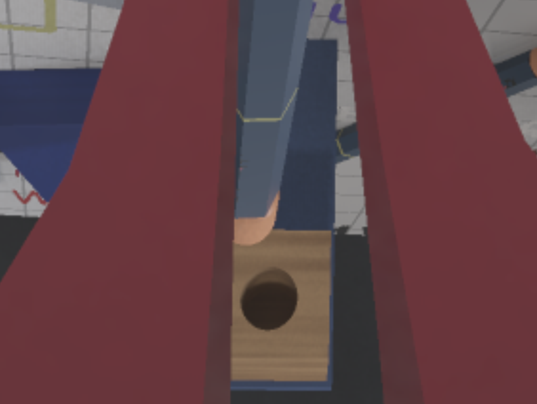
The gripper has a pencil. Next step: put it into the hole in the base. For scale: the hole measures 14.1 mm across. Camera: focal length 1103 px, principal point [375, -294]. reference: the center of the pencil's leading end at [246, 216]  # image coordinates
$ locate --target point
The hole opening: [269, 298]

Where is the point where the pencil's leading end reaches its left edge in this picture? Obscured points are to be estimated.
[223, 215]

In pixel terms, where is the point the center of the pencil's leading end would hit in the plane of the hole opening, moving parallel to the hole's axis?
[258, 313]

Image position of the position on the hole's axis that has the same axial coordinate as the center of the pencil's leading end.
[260, 197]

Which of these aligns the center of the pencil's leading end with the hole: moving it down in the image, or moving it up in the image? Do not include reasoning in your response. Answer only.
up

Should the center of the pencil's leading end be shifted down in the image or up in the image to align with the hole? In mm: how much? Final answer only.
3 mm up

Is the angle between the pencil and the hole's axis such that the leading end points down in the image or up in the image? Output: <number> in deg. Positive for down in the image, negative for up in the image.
1

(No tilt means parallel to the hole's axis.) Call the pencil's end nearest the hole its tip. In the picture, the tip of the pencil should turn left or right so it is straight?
right

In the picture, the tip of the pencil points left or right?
left
